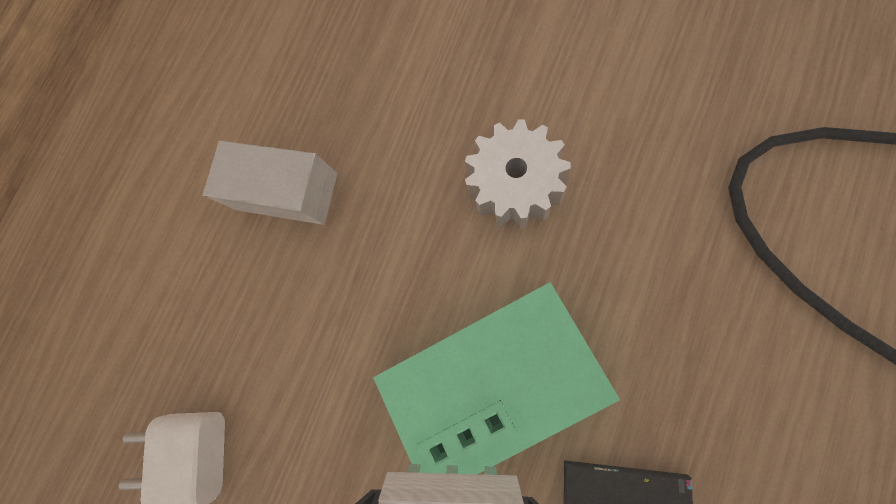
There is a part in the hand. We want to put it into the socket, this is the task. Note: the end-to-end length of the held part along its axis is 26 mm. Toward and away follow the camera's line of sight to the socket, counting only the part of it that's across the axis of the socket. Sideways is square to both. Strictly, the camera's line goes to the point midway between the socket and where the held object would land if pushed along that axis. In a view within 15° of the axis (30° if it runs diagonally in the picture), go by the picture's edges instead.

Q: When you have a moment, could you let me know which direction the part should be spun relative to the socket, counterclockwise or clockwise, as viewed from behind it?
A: Counterclockwise
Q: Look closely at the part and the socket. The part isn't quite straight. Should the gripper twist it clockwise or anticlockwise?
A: anticlockwise
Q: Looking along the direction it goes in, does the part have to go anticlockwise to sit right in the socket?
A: Yes
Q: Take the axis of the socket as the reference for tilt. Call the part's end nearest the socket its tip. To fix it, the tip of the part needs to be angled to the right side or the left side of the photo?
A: It needs to be angled to the right side.
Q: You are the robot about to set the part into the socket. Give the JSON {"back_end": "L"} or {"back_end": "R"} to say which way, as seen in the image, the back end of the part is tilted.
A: {"back_end": "R"}
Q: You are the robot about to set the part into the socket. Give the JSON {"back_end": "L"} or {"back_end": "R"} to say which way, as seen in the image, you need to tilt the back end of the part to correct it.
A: {"back_end": "L"}
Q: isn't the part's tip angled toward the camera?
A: yes
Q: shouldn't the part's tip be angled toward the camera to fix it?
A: no
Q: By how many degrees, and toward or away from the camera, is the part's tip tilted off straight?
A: 8.0 degrees, toward the camera.
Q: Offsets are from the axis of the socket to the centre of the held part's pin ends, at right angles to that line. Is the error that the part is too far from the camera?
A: Yes
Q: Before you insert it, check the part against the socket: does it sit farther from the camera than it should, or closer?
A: Farther
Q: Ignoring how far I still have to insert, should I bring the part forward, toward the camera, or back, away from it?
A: I should bring it forward.
